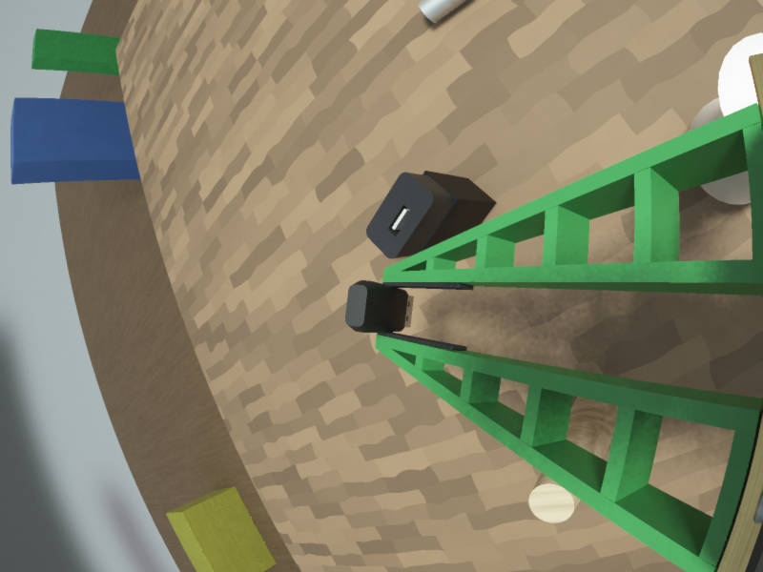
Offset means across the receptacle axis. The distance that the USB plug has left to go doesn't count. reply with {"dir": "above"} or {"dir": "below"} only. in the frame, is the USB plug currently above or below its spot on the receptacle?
{"dir": "below"}
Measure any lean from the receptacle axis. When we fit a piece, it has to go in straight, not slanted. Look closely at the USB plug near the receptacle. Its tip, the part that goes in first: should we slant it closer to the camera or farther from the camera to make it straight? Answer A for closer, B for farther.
A
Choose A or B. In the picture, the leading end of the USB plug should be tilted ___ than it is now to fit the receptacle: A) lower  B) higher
B
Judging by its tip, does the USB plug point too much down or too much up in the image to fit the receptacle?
down
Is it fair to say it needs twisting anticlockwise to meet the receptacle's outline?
No
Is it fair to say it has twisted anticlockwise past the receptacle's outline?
Yes
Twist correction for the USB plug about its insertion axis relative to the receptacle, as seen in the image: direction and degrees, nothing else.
clockwise 38.4°
